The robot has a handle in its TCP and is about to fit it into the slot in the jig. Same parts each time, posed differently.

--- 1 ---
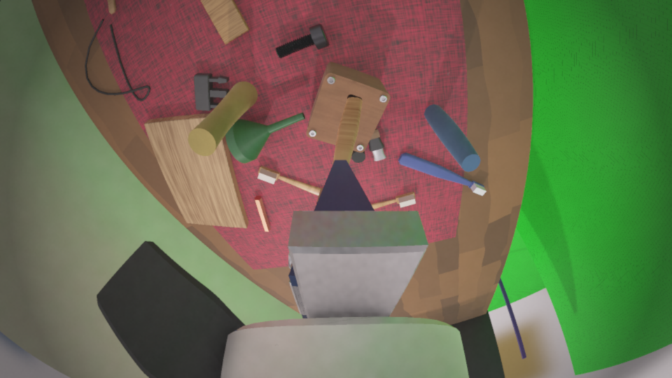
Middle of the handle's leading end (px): [354, 99]
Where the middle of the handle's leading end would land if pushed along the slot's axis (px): [354, 95]
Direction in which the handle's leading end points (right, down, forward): [0.13, -0.66, 0.74]

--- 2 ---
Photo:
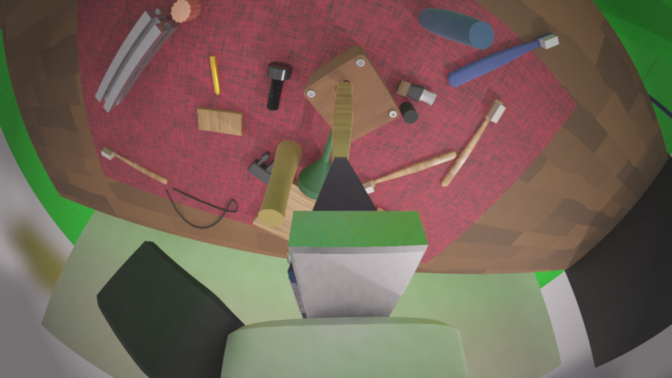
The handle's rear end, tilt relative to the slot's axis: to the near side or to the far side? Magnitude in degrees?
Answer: Far side, 4 deg
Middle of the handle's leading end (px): [344, 83]
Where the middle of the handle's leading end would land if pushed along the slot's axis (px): [344, 82]
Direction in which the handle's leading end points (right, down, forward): [0.04, -0.74, 0.67]

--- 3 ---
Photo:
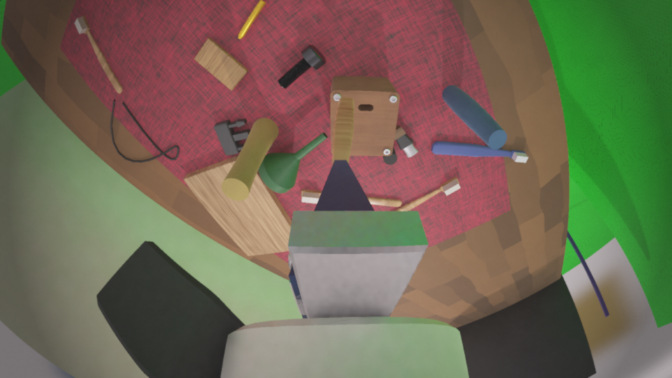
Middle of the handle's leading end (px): [346, 99]
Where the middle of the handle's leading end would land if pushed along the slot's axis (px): [346, 97]
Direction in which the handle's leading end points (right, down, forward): [0.06, -0.66, 0.75]

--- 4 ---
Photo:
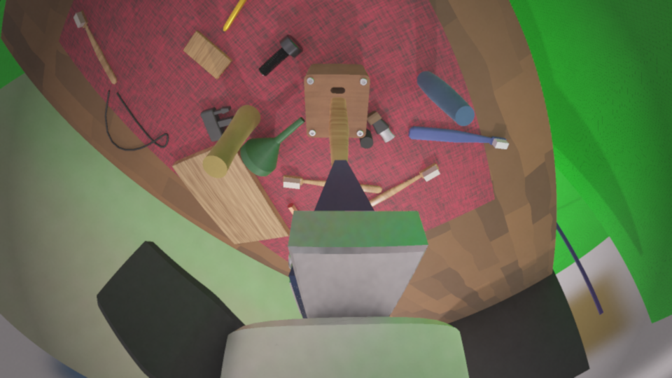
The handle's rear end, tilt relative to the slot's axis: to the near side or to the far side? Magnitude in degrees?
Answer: 0 deg
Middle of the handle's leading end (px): [338, 99]
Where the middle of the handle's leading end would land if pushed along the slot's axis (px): [337, 90]
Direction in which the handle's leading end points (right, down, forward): [-0.01, -0.66, 0.75]

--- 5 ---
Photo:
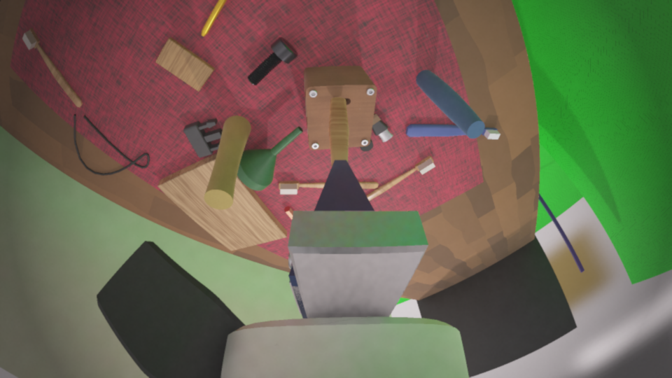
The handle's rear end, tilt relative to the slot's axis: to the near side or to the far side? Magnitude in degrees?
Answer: Near side, 9 deg
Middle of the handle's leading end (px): [338, 99]
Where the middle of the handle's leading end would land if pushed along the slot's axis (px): [337, 98]
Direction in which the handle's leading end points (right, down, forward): [-0.01, -0.66, 0.75]

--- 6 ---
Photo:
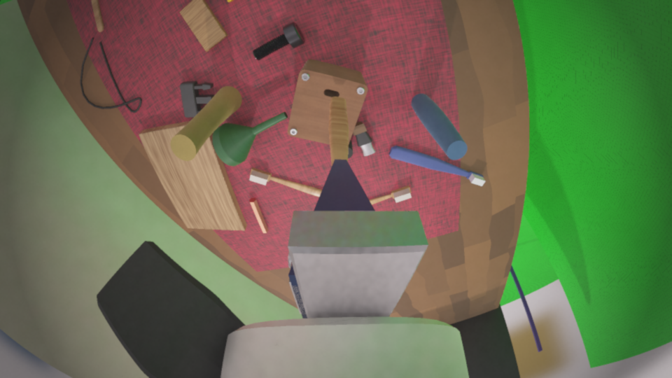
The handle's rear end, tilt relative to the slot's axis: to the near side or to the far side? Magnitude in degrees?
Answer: 0 deg
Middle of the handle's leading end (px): [338, 98]
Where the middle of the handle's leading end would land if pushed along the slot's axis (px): [338, 95]
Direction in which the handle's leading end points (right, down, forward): [-0.01, -0.67, 0.75]

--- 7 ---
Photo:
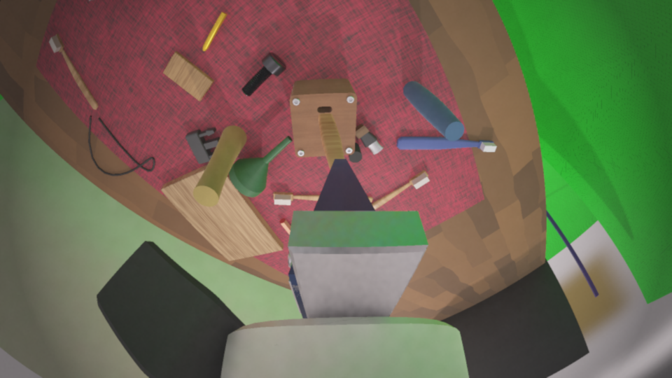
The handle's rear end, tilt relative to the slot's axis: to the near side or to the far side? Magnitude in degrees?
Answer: Near side, 6 deg
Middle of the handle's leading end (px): [325, 115]
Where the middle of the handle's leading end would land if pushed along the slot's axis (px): [324, 109]
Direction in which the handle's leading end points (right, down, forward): [-0.12, -0.57, 0.81]

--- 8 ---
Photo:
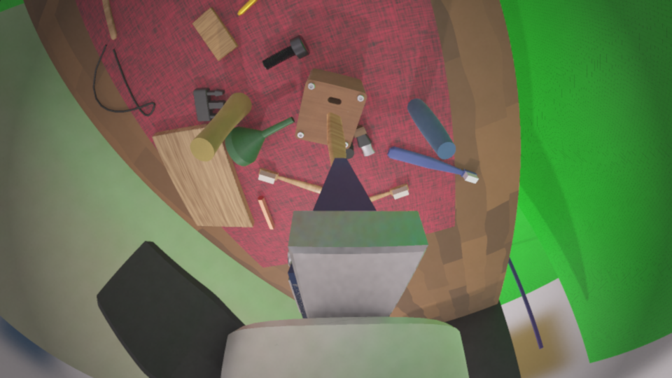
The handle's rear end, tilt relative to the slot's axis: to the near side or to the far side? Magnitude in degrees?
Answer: Near side, 6 deg
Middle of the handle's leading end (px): [333, 115]
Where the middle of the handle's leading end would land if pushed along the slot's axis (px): [334, 103]
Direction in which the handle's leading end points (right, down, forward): [-0.05, -0.58, 0.82]
